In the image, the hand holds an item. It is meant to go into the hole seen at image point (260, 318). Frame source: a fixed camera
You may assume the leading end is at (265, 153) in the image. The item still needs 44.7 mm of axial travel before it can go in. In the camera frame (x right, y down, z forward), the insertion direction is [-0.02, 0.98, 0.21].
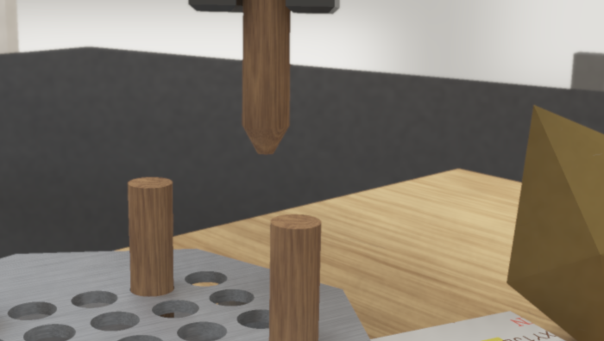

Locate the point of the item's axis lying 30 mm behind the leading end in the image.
(266, 40)
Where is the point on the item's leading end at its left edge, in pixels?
(257, 153)
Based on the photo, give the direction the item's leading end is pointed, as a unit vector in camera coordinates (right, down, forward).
[-0.01, 0.99, 0.15]
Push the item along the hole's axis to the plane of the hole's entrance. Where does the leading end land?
(264, 309)
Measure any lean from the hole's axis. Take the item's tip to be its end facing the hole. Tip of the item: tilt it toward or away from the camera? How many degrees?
Away, 3°
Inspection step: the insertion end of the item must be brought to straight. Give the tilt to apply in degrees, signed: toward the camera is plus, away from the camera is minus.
-3°
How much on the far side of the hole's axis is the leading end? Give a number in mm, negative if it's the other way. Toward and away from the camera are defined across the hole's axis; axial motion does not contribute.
+6.8
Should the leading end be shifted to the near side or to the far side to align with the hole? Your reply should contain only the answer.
near side
